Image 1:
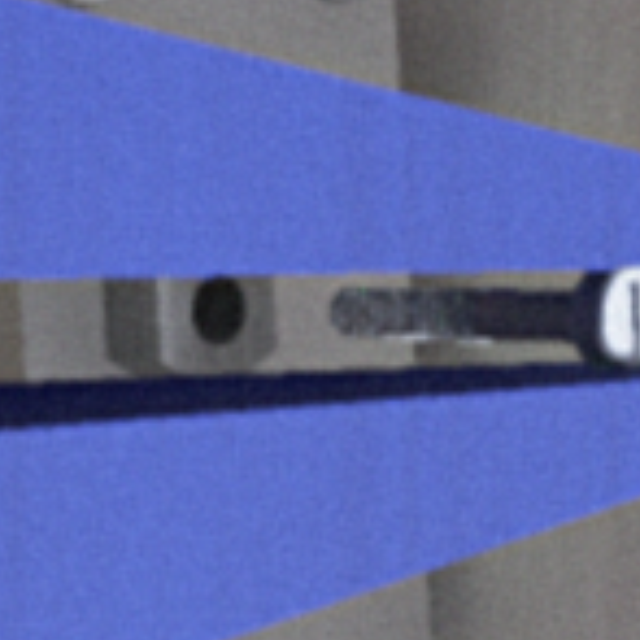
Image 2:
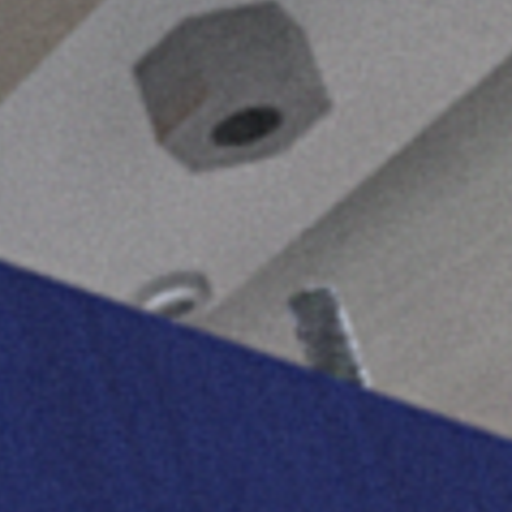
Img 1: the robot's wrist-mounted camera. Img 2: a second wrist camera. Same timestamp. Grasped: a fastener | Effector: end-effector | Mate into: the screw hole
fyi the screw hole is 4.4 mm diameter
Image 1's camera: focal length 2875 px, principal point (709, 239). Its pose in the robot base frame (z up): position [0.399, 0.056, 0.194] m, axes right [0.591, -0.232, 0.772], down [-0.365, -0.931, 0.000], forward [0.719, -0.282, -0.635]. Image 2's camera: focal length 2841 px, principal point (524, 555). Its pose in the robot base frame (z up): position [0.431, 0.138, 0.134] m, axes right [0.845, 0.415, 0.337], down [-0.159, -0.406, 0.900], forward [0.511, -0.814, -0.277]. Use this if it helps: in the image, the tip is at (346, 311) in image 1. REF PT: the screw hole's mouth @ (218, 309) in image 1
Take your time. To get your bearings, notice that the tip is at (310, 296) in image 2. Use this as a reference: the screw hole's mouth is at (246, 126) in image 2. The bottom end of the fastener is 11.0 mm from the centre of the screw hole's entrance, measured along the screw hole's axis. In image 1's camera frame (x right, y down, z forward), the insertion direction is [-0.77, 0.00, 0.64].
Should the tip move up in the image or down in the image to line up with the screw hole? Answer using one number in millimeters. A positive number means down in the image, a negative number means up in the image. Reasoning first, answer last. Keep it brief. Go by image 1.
Tip at (346, 311), screw hole at (218, 309)
Gap along the axis ≈ 11.0 mm
Pushed straight in, it lands at (219, 308)
Its miss has a component of 1.1 px up in the image
Scale that way ≈ 16.67 px/mm
Offset = 1.1 / 16.67 = 0.1 mm
So: 0.1

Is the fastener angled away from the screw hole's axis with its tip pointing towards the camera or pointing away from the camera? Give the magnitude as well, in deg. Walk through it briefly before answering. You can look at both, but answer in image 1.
If it were straight, the fastener would be seen about 43° from end-on
It's seen about 43° from end-on
Its rear end leans 43 - 43 = 0°
So: 0°
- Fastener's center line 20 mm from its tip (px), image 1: (607, 316)
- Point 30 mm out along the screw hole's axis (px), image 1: (591, 318)
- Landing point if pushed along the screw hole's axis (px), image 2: (248, 126)
